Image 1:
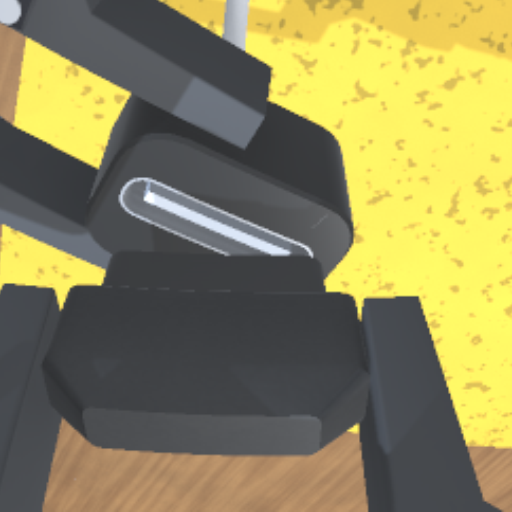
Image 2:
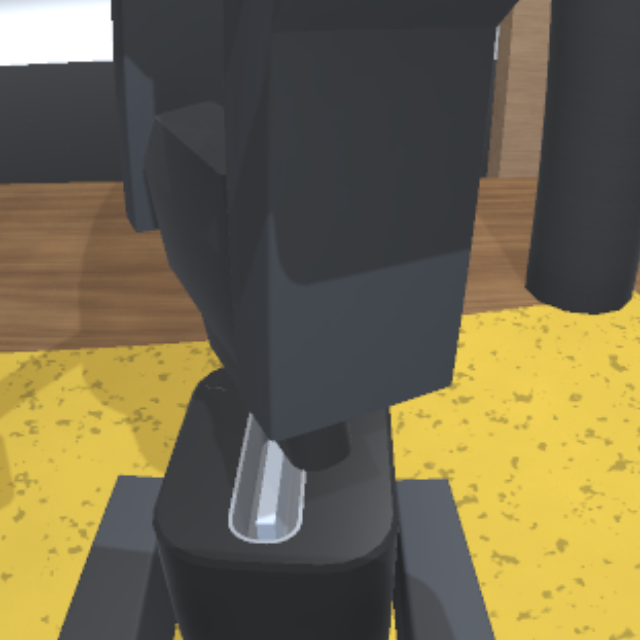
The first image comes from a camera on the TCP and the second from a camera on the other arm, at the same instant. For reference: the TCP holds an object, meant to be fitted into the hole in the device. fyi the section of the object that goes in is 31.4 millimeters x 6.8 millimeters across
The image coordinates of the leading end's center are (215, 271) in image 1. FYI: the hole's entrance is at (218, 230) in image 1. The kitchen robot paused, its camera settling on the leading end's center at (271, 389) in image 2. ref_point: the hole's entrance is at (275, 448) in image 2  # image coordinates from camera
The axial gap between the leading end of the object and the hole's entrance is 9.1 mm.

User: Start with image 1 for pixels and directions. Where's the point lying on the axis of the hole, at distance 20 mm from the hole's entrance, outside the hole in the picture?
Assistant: (211, 327)
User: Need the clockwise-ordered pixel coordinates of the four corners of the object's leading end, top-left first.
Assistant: (107, 248), (323, 254), (321, 291), (112, 285)
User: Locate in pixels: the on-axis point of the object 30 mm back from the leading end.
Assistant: (202, 424)
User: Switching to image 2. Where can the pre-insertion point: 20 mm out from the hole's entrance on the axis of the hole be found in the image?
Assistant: (267, 308)
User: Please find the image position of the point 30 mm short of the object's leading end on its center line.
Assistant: (219, 148)
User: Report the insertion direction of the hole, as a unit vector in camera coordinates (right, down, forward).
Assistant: [-0.03, 0.95, 0.32]
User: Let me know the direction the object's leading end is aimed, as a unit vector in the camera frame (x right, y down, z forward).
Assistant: [0.11, 0.91, 0.39]
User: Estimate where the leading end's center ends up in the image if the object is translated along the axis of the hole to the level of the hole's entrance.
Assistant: (275, 448)
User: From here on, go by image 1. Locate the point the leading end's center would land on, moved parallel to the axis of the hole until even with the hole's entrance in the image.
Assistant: (218, 231)
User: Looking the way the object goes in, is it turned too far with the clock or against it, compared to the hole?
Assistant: Against it
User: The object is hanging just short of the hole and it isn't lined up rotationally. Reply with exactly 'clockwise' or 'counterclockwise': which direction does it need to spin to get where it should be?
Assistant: clockwise
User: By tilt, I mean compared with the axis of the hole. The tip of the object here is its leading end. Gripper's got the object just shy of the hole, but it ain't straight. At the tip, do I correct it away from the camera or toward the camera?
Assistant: Toward
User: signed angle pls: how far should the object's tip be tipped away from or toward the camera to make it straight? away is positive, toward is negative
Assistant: -9°
